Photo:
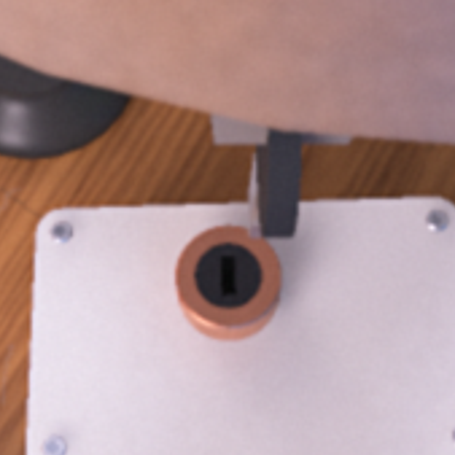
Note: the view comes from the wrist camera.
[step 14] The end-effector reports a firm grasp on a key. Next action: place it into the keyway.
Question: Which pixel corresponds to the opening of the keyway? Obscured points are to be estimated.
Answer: [228, 275]
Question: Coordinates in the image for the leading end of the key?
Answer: [256, 220]
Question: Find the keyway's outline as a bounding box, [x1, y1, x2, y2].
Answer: [220, 255, 236, 295]
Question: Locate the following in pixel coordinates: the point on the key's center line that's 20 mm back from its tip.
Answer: [263, 184]
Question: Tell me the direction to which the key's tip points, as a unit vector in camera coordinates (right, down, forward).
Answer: [0.00, 0.37, 0.93]
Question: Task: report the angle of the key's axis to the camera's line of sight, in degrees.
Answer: 15
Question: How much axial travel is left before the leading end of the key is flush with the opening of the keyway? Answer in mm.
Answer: 50.5 mm
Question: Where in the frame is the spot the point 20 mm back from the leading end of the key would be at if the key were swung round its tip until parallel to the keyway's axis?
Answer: [259, 171]
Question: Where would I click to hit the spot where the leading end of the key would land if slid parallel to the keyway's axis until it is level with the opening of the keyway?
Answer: [251, 308]
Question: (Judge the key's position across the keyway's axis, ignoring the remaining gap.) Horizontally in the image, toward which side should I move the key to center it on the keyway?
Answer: The left.
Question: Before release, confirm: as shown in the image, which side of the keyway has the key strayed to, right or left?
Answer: Right
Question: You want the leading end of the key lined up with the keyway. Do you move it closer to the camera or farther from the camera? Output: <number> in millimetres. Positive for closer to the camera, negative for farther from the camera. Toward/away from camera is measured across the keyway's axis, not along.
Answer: -6.6
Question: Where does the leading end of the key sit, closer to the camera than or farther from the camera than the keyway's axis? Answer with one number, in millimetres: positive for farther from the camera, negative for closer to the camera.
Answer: -6.6
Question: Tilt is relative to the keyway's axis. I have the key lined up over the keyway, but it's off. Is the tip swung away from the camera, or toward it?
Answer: Away from the camera.
